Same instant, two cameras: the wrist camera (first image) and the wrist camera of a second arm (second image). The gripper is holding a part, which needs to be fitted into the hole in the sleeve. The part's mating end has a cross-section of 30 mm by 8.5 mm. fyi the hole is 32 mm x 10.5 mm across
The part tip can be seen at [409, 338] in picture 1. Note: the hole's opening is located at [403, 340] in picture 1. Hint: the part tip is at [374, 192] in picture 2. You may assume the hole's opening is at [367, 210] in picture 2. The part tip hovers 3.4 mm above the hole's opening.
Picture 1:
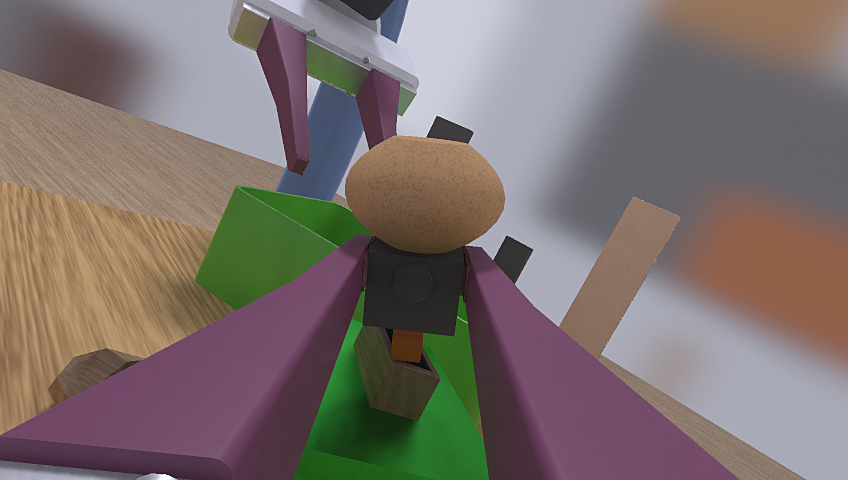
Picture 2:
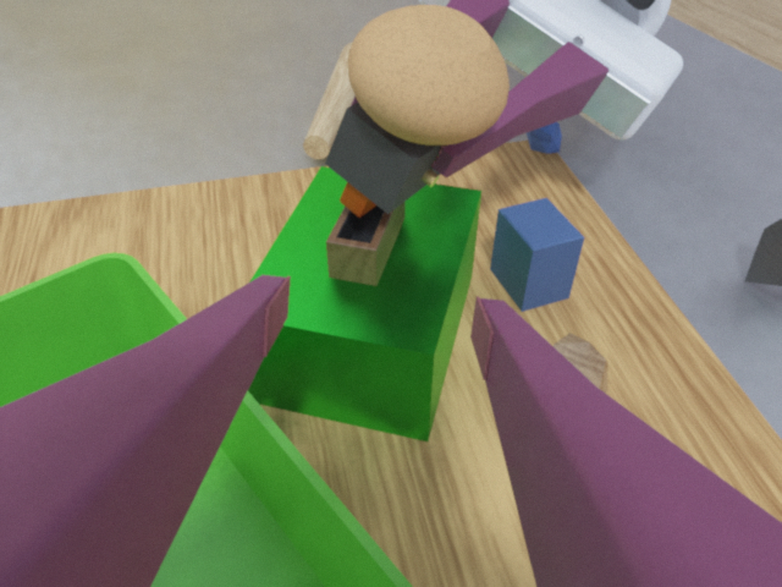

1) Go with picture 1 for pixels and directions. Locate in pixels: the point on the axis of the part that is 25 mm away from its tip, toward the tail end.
[417, 263]
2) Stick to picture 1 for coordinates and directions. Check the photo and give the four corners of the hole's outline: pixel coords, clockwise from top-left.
[380, 314], [405, 324], [430, 370], [399, 359]
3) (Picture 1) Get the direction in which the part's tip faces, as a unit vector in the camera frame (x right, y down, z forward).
[-0.11, 0.96, 0.26]
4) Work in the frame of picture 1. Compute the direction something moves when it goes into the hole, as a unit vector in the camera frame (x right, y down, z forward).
[-0.45, 0.88, 0.13]
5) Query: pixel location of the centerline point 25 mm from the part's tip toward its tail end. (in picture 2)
[402, 134]
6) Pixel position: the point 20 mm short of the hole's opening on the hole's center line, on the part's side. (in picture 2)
[366, 157]
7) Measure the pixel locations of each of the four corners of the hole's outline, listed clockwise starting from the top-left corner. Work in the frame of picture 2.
[366, 181], [395, 185], [369, 242], [337, 236]
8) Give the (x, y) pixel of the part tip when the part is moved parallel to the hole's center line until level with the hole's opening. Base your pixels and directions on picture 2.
[374, 201]
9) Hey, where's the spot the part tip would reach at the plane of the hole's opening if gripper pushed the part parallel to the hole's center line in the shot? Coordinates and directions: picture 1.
[404, 347]
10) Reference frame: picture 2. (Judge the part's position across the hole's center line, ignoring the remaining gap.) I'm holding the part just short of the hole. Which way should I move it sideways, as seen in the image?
Left.
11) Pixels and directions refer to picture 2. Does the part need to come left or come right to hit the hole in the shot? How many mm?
Left, 2.3 mm
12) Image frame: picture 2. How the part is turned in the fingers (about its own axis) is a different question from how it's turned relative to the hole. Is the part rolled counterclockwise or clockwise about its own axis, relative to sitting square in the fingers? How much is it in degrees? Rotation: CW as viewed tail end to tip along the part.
clockwise, 2°
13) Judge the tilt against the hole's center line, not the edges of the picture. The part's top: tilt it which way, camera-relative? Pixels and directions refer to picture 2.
Away from the camera.
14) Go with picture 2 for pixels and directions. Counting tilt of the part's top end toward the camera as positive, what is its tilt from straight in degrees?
6°
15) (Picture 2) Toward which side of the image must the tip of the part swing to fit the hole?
Right
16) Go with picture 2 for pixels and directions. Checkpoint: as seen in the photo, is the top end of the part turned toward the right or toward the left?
right
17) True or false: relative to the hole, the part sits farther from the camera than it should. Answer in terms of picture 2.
True
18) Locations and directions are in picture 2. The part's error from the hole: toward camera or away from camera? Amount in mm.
Away from camera, 5.0 mm.
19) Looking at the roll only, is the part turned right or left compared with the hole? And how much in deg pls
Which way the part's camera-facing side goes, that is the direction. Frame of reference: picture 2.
left, 19°
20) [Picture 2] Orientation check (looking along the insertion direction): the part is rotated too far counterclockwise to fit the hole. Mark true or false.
False
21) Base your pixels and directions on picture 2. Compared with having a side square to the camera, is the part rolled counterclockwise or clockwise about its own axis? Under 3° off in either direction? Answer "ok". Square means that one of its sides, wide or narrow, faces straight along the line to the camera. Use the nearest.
clockwise
